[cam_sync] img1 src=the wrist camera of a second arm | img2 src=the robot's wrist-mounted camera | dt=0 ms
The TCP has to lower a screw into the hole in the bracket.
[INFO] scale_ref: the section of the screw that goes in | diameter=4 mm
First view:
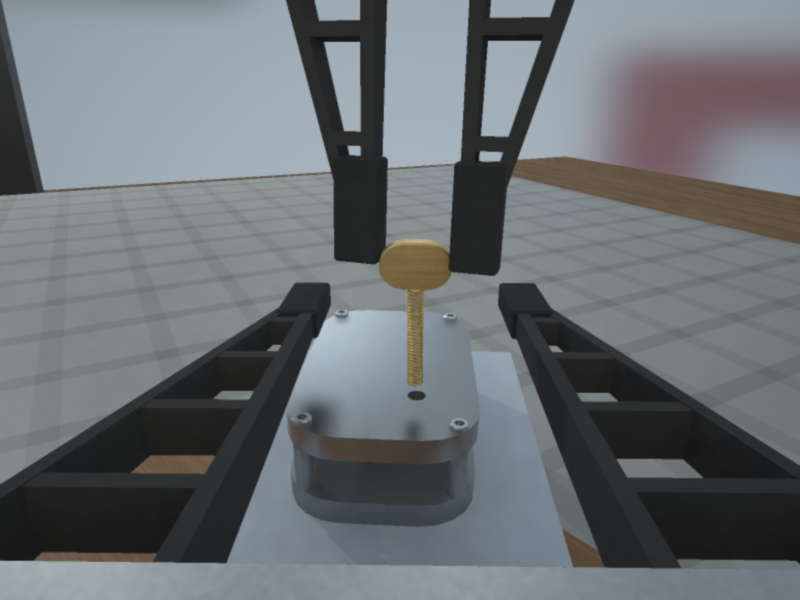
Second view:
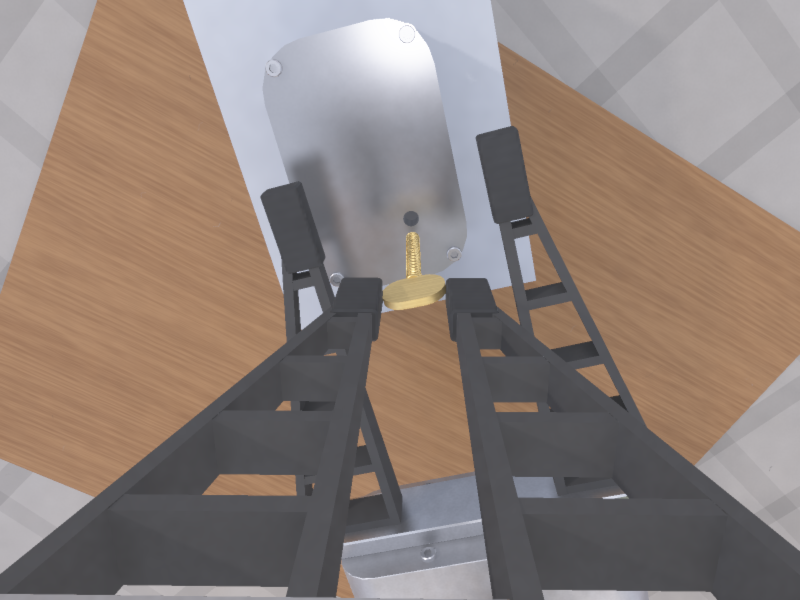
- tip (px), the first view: [415, 382]
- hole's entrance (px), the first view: [416, 395]
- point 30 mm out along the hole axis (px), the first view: [419, 284]
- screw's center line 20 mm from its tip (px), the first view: [415, 310]
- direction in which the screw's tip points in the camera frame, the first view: [0.01, 0.88, 0.47]
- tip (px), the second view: [412, 237]
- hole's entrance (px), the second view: [411, 218]
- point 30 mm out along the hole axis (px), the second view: [411, 253]
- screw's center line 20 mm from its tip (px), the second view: [413, 270]
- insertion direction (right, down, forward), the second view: [0.01, -0.41, 0.91]
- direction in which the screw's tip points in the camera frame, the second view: [0.00, -0.51, 0.86]
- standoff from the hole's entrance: 6.0 mm
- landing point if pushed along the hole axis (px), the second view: [412, 231]
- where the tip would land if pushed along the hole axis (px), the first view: [414, 403]

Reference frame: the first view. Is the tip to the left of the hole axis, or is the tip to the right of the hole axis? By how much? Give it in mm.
left, 0.5 mm

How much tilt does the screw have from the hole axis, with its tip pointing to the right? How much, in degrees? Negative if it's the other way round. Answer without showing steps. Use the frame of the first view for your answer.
+1

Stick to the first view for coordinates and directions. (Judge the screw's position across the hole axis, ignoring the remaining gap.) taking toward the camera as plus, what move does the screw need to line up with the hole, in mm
-3.8 mm

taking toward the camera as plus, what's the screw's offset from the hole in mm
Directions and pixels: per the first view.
+3.8 mm

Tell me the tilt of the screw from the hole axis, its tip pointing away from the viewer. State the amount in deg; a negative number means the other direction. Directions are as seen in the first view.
+6
